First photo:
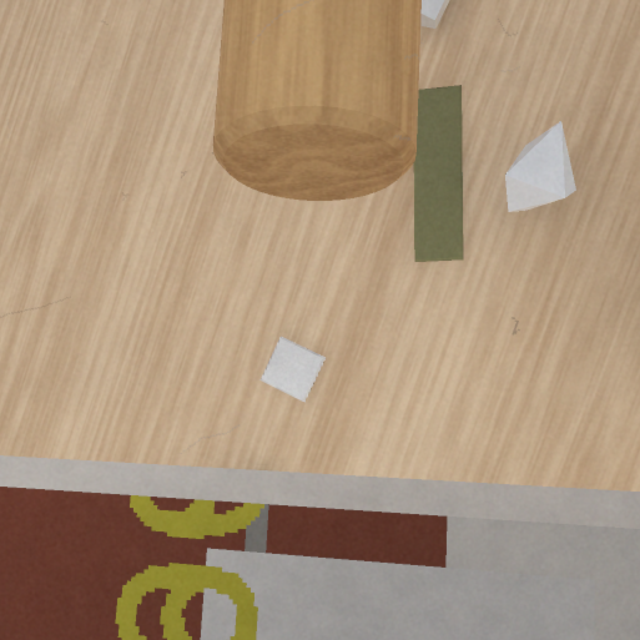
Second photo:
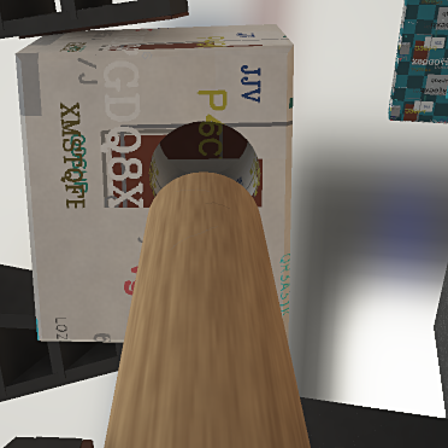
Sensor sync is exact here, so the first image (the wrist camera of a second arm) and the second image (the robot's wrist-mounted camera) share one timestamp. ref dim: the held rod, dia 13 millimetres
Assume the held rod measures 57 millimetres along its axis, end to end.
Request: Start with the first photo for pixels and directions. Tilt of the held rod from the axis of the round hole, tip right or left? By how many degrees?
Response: 0°

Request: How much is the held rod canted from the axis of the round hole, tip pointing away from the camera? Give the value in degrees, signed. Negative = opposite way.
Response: 0

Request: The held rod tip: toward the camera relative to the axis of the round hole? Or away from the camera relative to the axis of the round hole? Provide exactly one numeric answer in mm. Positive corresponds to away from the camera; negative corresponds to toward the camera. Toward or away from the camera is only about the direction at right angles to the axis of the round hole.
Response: -0.1
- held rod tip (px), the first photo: (312, 166)
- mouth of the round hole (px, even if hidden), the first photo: (303, 490)
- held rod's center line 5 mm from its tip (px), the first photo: (316, 94)
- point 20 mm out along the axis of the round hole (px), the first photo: (321, 176)
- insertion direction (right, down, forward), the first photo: [-0.07, 0.99, -0.16]
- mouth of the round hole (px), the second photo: (204, 175)
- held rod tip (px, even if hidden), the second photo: (203, 224)
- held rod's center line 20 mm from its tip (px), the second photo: (204, 304)
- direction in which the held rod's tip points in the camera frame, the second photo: [0.12, -0.27, 0.95]
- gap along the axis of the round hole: 20.6 mm
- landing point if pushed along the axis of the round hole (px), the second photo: (202, 171)
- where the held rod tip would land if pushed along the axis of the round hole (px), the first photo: (294, 489)
